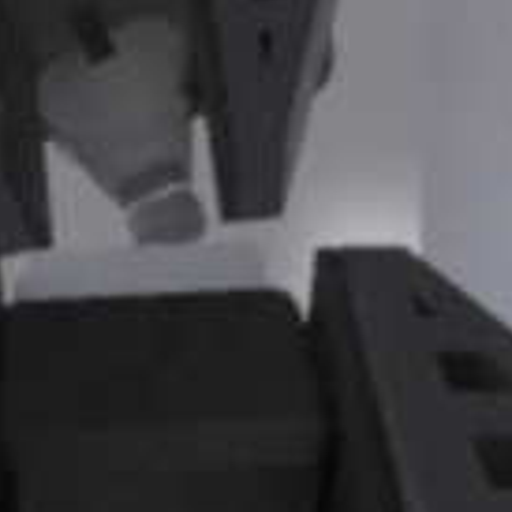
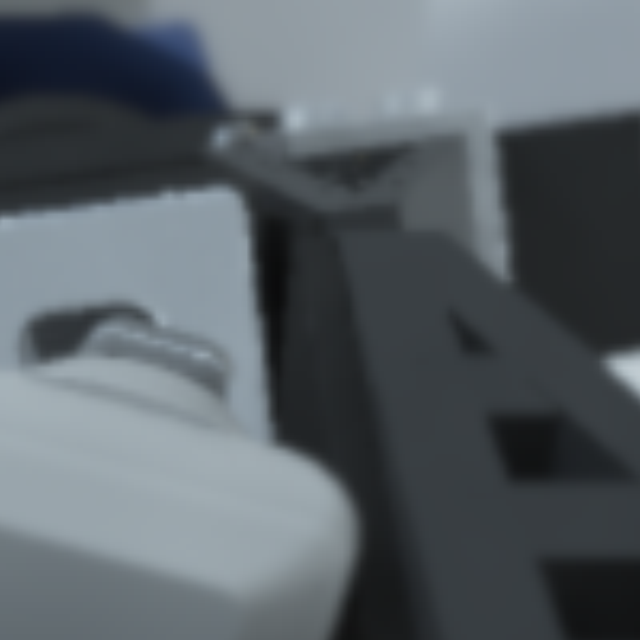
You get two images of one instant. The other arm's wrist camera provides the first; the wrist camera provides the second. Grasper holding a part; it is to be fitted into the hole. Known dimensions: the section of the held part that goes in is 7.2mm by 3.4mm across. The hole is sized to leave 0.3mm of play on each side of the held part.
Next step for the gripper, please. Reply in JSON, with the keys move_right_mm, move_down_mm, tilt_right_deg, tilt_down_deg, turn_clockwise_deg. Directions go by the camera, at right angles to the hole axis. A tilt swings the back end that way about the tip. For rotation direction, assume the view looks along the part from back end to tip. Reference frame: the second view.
{"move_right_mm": -3.8, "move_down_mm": 0.4, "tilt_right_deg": 6, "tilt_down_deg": -5, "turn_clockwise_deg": -22}
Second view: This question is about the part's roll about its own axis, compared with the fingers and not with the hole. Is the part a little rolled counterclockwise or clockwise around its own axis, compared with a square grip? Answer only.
Clockwise
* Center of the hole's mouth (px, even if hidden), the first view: (139, 322)
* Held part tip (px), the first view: (171, 236)
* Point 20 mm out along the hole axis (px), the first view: (123, 197)
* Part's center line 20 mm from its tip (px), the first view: (129, 123)
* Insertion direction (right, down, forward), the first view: [0.09, 0.65, -0.75]
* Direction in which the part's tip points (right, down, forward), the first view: [0.20, 0.70, -0.69]
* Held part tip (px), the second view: (161, 360)
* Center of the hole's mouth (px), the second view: (92, 343)
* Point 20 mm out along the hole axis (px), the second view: (76, 386)
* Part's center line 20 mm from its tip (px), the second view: (106, 466)
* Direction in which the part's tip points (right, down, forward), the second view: [0.13, -0.26, 0.96]
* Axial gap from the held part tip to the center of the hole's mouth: 12 mm
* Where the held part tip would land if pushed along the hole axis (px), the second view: (160, 337)
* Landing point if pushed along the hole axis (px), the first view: (186, 318)
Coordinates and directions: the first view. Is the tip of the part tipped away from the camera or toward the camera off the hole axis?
Away
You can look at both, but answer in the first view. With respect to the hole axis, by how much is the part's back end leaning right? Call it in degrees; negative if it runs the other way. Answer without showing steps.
-6
